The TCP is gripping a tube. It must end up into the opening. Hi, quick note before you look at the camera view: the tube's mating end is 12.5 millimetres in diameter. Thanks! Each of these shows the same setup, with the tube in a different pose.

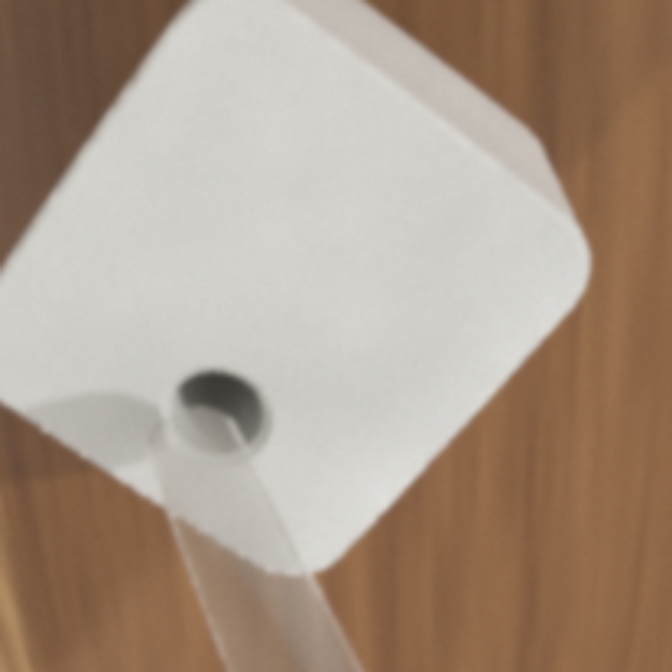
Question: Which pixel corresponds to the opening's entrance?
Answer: [215, 418]

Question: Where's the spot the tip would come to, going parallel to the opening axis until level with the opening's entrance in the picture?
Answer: [200, 414]

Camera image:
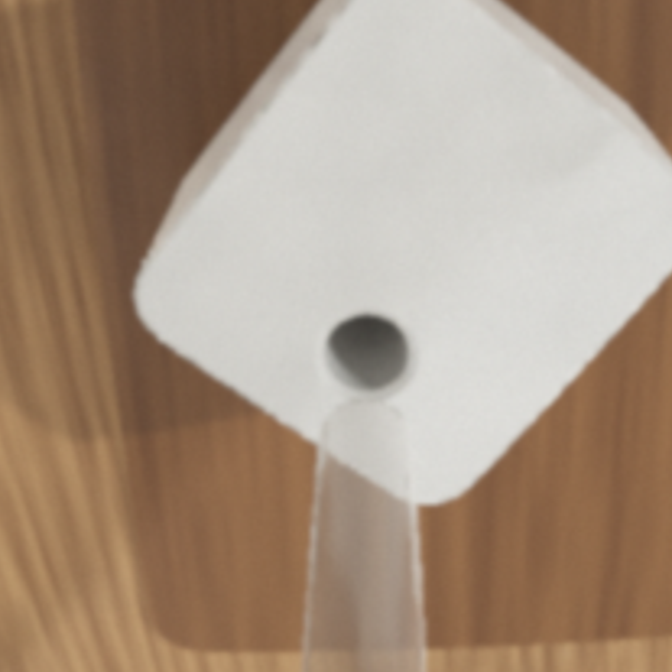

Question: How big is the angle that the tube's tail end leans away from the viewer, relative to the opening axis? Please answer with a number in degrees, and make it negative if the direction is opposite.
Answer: 0.0

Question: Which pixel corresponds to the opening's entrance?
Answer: [366, 357]

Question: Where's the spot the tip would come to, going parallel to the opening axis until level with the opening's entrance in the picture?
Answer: [366, 357]

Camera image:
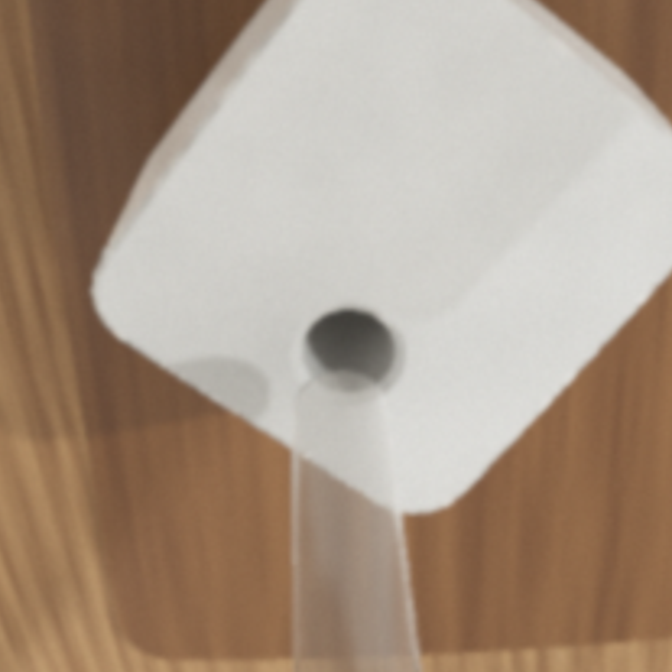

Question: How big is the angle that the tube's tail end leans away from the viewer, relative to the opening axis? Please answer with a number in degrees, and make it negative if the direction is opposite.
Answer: +1.8

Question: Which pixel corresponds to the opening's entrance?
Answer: [348, 355]

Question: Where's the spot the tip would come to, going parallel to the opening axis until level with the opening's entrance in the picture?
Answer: [339, 372]

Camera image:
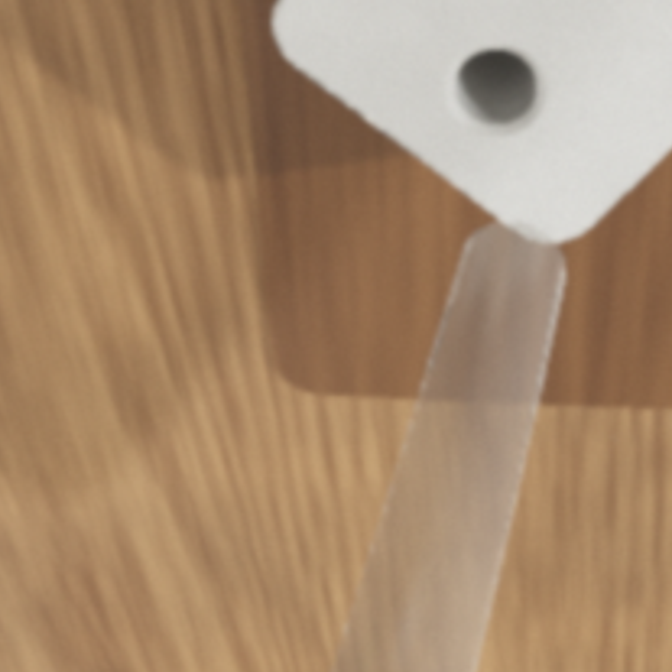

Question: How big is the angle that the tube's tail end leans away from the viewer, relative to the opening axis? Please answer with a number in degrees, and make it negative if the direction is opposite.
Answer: +10.9

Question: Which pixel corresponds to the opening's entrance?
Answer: [495, 90]

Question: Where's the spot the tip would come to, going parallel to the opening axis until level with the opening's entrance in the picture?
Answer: [521, 96]
